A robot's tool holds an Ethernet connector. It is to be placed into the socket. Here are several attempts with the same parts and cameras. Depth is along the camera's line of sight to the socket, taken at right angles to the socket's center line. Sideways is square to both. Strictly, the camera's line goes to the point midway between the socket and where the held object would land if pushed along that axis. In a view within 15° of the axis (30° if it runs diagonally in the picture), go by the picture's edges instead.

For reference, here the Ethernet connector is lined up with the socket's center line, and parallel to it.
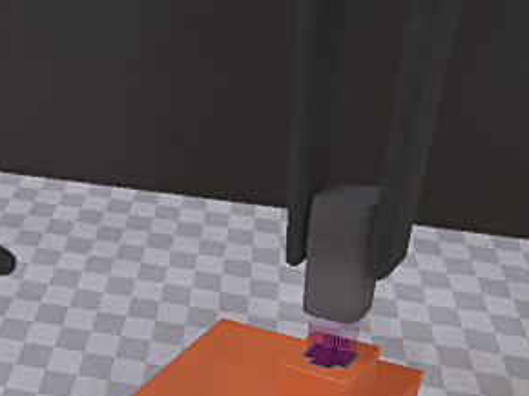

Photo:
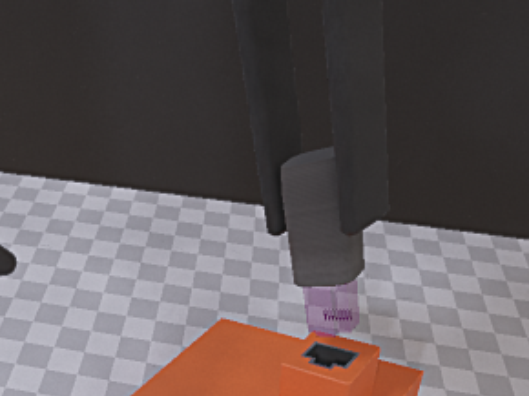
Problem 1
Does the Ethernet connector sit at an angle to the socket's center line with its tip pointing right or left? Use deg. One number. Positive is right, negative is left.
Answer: 11
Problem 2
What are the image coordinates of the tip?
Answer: (333, 327)
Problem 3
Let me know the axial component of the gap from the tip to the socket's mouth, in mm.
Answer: 9

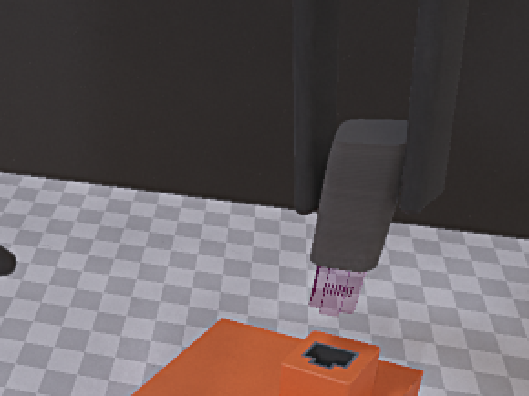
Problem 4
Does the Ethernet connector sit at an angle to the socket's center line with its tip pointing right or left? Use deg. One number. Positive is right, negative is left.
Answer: -5
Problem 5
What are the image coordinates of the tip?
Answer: (333, 303)
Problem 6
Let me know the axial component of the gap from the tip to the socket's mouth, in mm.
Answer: 15

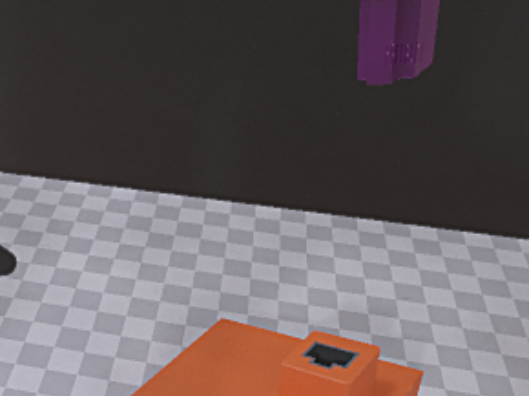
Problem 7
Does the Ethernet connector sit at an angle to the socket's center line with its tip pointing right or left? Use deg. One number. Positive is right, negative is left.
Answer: 5
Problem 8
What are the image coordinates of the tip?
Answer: (393, 72)
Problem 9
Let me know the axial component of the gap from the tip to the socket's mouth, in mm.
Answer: 69

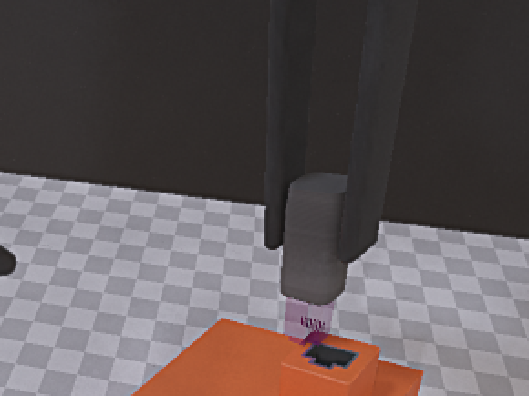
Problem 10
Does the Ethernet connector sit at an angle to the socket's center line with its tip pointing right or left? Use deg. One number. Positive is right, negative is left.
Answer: -2
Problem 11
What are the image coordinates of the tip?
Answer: (305, 335)
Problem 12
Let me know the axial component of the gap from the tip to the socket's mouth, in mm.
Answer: 0

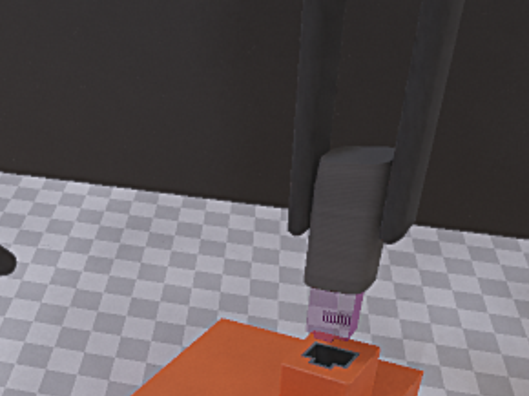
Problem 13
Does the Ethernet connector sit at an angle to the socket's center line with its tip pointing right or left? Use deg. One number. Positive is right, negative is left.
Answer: -2
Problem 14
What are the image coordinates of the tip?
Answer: (330, 331)
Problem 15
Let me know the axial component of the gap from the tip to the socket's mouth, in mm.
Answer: 9

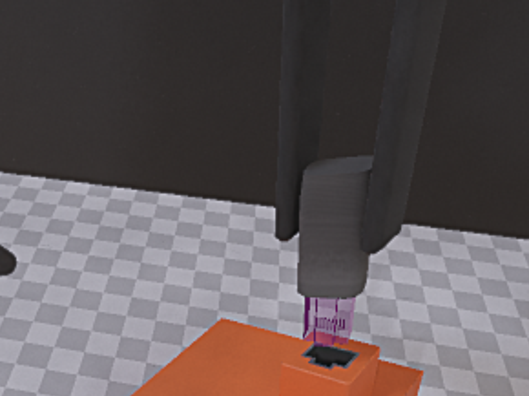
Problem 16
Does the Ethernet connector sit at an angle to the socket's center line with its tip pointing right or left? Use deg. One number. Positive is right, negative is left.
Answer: 2
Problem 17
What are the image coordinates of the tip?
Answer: (327, 336)
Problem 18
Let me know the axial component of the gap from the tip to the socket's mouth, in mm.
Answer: 7

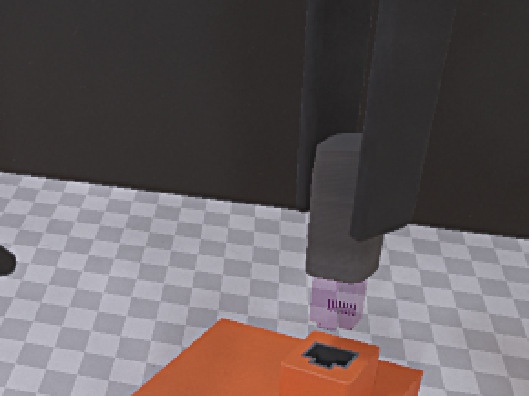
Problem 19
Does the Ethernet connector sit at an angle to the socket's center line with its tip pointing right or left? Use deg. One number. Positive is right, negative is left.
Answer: 0
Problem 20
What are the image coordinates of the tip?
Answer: (334, 320)
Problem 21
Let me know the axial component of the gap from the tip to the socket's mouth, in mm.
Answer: 12
